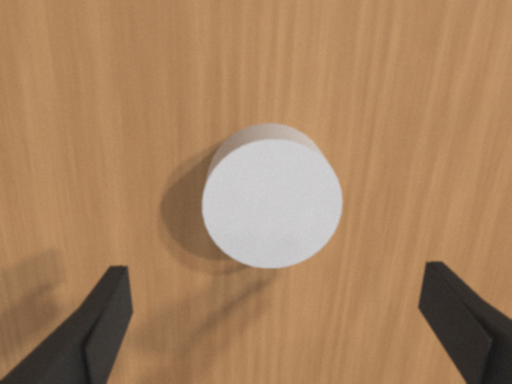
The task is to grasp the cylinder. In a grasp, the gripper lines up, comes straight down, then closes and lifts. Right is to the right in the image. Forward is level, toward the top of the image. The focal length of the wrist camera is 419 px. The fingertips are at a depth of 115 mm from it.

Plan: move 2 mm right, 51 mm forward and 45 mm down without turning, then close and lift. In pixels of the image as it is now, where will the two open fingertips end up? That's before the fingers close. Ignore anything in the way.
(152, 78) and (393, 79)

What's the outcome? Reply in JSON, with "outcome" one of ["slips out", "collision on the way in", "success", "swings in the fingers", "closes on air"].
{"outcome": "closes on air"}

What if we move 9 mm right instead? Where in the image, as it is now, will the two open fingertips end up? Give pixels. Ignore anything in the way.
(164, 288) and (453, 284)
